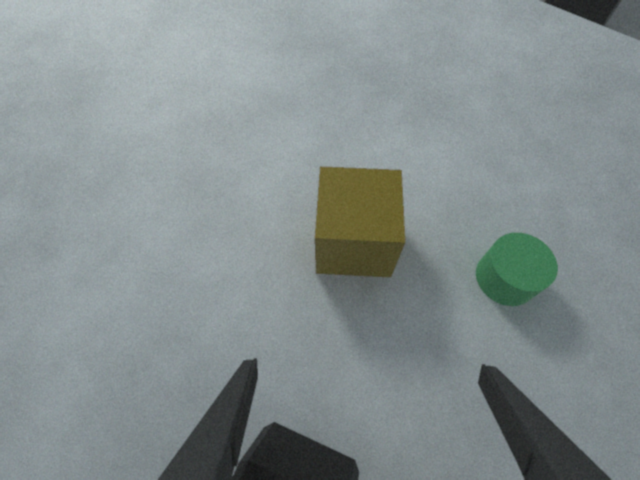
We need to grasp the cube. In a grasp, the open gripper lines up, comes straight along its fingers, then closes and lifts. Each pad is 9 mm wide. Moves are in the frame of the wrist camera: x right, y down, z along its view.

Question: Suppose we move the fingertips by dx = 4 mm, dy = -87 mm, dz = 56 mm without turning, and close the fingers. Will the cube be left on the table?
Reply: Yes.
